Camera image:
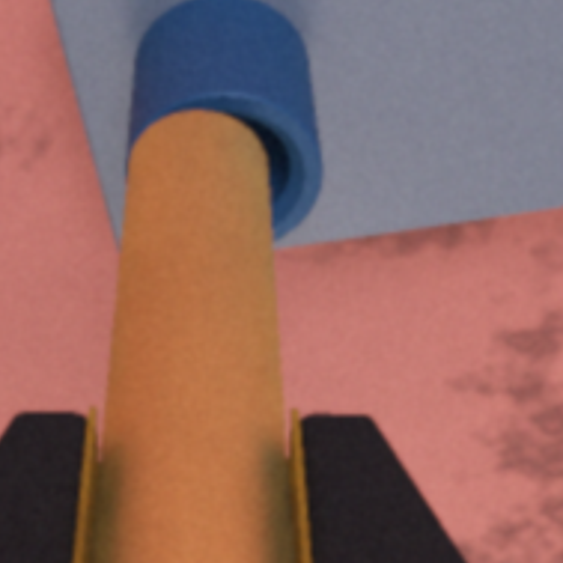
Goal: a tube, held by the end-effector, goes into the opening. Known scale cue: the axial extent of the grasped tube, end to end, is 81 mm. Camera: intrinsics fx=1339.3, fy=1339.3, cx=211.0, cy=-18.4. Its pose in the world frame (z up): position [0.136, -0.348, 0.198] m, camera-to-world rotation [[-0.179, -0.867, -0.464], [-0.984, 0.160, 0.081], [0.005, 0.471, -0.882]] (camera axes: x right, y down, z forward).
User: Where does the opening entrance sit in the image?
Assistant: (223,177)

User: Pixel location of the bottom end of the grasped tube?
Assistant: (198,170)

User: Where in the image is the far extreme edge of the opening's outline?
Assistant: (224,230)

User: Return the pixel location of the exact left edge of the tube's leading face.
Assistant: (128,171)

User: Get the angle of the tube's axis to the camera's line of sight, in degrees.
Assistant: 33°

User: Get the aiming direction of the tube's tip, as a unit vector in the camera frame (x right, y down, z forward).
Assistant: [0.00, -0.43, 0.90]

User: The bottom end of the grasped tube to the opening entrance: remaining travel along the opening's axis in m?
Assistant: 0.0064 m

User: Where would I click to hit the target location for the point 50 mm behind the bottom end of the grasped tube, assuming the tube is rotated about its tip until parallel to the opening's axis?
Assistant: (195,451)

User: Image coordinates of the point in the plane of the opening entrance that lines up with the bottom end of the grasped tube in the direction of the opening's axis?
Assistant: (198,144)

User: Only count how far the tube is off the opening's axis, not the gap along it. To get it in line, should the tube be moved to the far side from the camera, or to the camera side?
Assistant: To the far side from the camera, 5.9 mm.

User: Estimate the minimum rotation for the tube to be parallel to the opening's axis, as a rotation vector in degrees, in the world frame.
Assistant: [0, -3, 0]

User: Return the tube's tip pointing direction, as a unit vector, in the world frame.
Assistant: [-0.05, 0.01, -1.00]

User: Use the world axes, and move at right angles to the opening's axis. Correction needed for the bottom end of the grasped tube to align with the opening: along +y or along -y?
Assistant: -y

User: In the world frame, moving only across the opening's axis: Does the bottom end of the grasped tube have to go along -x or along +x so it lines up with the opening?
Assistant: -x

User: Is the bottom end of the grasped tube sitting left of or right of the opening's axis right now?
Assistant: Left

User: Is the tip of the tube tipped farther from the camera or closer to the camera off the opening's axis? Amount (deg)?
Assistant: Farther, 3°

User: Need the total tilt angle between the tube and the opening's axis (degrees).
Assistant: 3°
